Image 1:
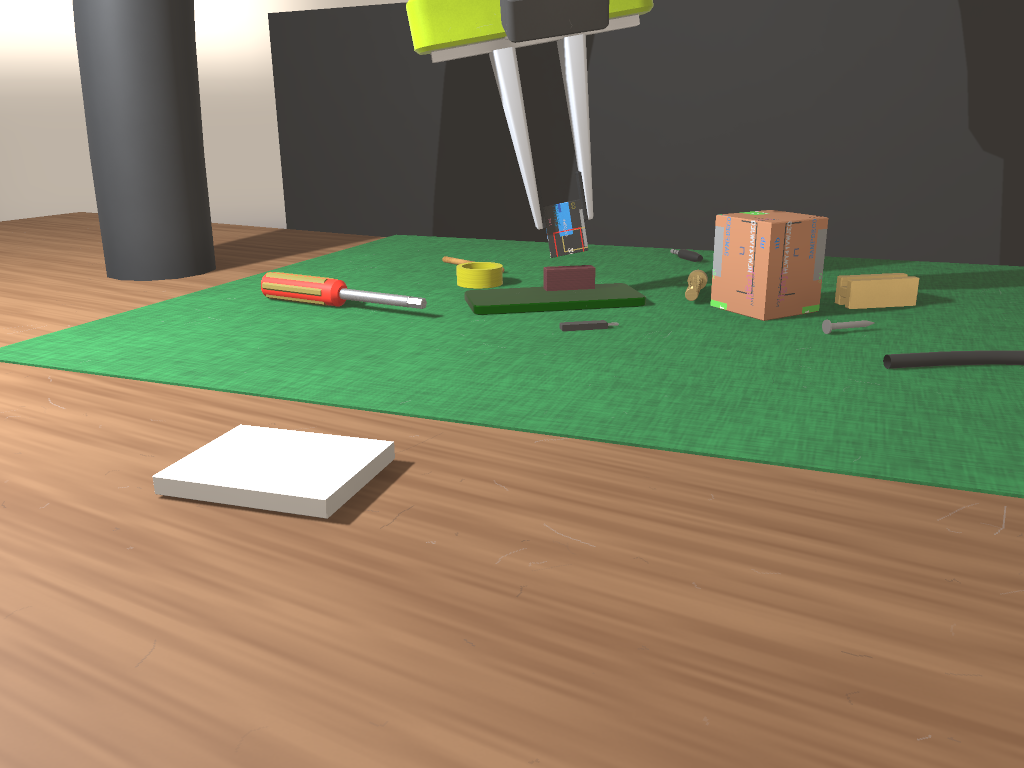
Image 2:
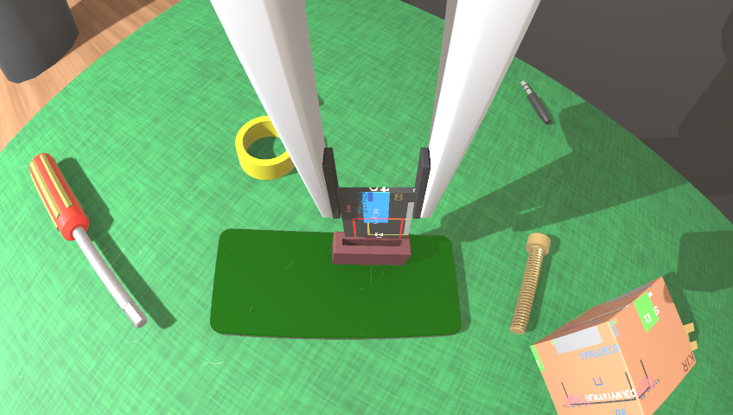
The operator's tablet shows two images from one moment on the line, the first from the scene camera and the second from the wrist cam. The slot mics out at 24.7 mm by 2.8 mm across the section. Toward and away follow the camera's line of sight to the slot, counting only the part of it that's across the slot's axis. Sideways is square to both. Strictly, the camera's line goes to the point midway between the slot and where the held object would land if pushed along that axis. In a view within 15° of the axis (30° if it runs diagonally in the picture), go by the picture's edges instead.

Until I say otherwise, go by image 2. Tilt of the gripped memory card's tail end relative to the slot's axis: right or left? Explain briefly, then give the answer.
Lower end at [376, 234]
30 mm back along its center line: [376, 193]
If it were straight, that would be at [392, 195]
The difference has a component of 15.8 px left
At about 3.23 px/mm, that's 15.8 / 3.23 = 4.9 mm
Its tail end leans asin(4.9 / 30) = 9° that way, so its lower end points right
So: Left
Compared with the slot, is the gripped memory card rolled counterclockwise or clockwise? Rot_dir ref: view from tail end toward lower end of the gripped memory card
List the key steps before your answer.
Across its lower end, its midline runs from [345, 234] to [407, 234]
Matched to the slot, that would run from [345, 236] to [407, 233]
So it's rolled about 3° clockwise
So: Clockwise
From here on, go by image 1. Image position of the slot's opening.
[569, 267]
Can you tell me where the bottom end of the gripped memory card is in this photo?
[569, 254]
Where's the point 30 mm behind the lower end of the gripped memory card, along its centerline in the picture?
[562, 206]
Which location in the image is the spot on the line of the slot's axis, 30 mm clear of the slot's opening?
[569, 218]
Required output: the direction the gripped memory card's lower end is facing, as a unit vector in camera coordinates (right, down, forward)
[0.18, 0.94, 0.30]
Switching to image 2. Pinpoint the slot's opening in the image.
[373, 242]
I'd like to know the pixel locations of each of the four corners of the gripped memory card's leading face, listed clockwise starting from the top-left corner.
[345, 232], [407, 232], [408, 237], [345, 237]
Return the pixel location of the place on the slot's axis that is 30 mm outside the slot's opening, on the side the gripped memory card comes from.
[387, 207]
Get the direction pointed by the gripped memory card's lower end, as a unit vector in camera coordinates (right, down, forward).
[0.02, 0.50, 0.87]
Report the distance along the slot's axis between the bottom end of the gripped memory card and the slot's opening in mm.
8.2 mm
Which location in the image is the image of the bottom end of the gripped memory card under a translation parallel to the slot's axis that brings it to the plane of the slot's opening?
[373, 243]
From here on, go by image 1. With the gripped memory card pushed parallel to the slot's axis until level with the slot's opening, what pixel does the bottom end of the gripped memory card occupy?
[569, 267]
